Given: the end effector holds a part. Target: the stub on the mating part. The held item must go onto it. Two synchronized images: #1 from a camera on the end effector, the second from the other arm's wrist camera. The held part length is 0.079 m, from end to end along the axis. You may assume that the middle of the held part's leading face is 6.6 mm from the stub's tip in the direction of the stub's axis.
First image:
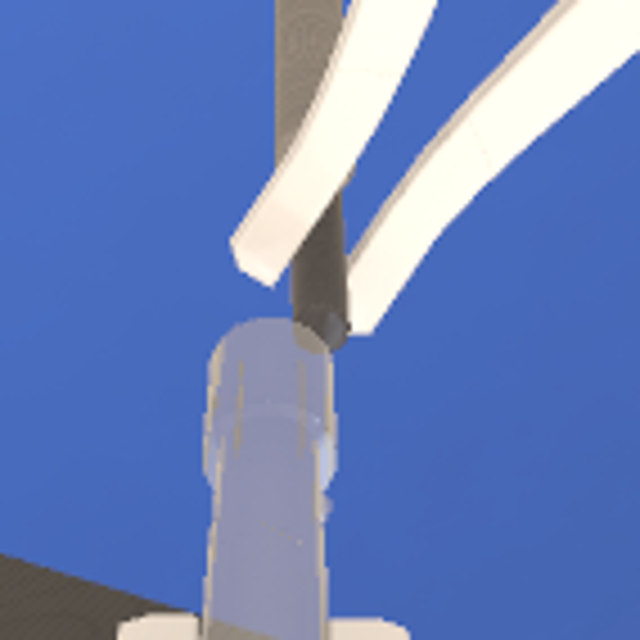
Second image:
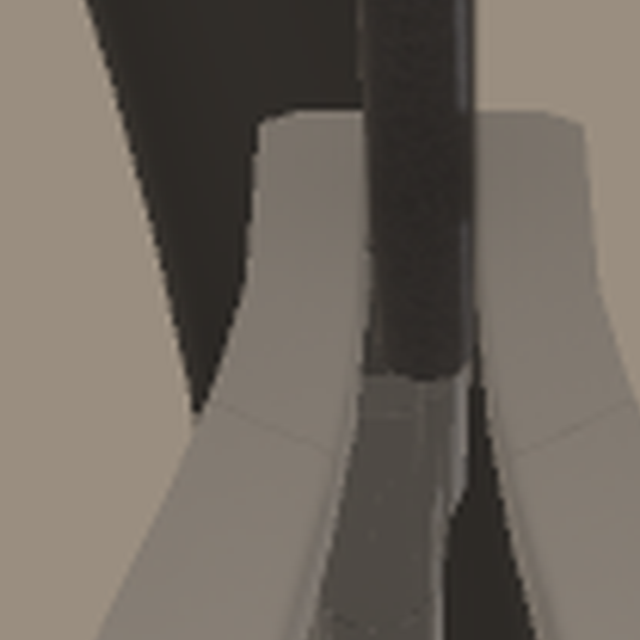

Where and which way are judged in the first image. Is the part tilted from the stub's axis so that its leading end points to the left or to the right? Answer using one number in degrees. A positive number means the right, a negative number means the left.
0
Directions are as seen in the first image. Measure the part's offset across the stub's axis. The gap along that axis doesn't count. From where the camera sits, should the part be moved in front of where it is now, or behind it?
in front
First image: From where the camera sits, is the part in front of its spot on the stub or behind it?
behind
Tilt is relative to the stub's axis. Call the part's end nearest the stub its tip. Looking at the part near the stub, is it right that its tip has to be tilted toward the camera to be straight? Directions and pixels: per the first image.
Yes
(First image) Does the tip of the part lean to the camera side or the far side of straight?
It leans to the far side, by 2°.
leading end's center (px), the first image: (271, 370)
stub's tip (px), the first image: (321, 331)
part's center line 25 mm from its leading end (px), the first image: (268, 479)
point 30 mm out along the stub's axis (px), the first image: (326, 464)
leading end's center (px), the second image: (373, 332)
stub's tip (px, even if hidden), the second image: (426, 342)
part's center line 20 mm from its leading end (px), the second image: (374, 465)
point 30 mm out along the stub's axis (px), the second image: (431, 534)
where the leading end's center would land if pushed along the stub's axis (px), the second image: (371, 285)
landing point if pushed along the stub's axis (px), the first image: (271, 344)
